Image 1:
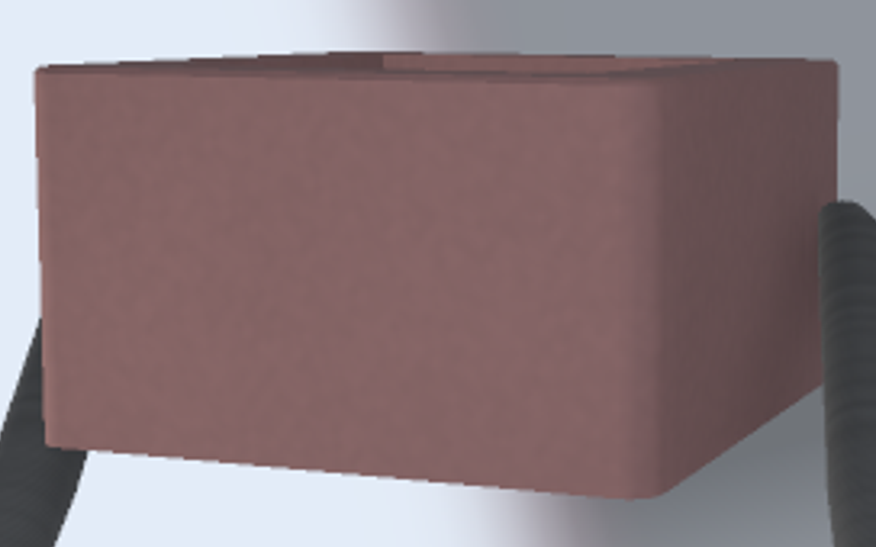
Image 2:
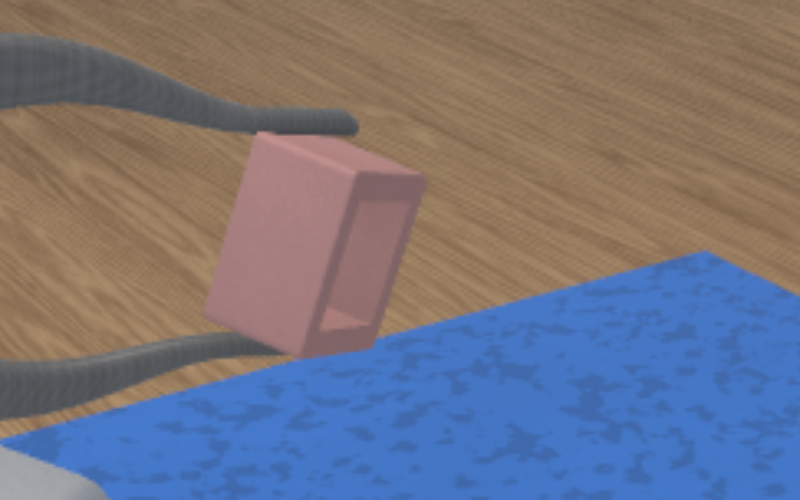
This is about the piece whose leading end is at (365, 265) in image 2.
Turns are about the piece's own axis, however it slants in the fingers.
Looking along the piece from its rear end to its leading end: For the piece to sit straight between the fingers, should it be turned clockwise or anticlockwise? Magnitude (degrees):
clockwise, 18°
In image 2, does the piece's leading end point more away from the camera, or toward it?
toward
